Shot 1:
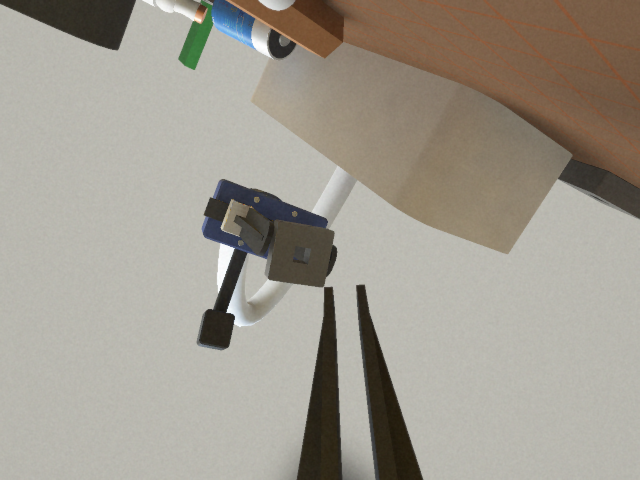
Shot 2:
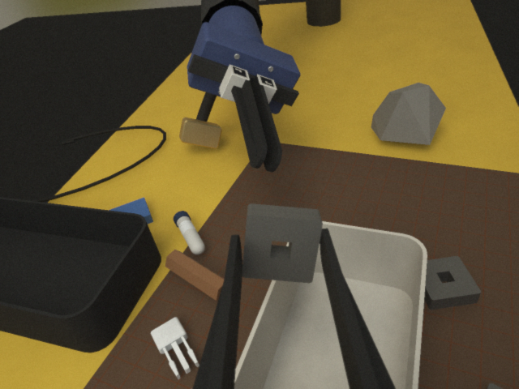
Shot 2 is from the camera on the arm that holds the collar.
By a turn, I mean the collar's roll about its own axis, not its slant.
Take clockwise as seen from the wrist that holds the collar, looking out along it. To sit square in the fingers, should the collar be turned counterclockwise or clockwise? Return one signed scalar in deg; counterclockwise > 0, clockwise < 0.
10

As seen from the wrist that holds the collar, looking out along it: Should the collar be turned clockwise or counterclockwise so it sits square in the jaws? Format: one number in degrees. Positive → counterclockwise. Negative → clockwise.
10

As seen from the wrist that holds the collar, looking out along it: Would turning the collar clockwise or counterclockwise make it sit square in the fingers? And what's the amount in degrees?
10 degrees counterclockwise

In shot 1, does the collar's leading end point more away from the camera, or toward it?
toward

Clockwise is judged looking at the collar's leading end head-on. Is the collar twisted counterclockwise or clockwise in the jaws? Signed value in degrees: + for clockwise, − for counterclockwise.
-10
